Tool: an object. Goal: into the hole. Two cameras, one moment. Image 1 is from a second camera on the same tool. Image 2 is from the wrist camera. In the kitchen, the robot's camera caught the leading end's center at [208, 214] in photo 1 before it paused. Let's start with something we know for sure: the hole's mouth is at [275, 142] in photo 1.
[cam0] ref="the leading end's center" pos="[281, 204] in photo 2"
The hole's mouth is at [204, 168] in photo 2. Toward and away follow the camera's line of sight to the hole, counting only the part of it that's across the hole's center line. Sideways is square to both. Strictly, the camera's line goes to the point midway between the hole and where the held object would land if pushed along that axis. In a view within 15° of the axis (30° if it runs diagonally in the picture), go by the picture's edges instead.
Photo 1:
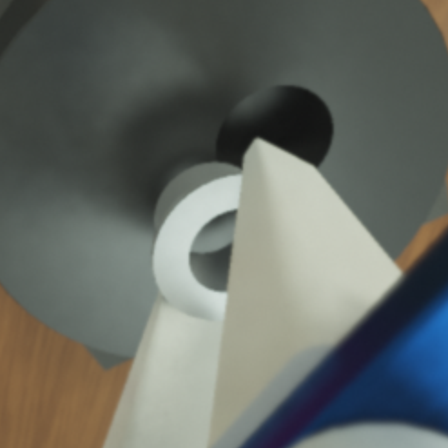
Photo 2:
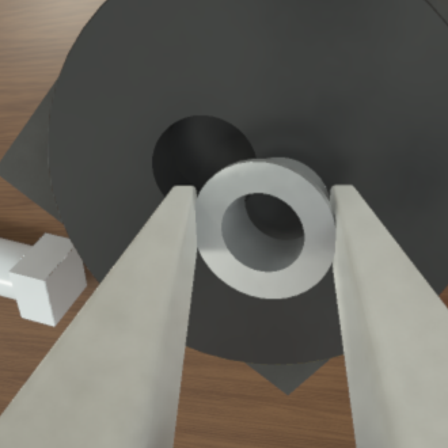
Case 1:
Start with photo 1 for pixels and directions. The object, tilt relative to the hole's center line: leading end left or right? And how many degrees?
8° left
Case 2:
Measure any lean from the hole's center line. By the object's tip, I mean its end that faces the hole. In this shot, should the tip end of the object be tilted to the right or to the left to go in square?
It should be tilted to the right.
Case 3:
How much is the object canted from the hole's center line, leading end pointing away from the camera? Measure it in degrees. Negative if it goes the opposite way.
7
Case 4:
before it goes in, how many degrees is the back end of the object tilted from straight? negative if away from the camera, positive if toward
+7°
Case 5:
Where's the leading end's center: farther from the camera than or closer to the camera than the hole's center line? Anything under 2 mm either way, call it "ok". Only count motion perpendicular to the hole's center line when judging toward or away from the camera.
Farther
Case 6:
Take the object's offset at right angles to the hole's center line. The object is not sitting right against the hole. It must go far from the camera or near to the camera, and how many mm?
Near to the camera, by 6 mm.
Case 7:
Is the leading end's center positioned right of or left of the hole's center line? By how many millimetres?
20 mm left
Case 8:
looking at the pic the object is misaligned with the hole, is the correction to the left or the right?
to the right
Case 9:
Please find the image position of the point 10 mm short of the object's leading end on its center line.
[223, 235]
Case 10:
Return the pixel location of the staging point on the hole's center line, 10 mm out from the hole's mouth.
[290, 167]
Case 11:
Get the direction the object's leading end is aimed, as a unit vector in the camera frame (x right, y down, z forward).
[-0.33, -0.46, 0.82]
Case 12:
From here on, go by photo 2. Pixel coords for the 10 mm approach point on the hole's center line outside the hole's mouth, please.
[196, 181]
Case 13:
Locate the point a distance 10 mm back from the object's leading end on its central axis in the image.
[270, 220]
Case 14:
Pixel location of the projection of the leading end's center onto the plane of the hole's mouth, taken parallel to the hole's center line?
[282, 199]
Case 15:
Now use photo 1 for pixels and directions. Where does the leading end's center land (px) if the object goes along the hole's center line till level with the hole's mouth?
[204, 203]
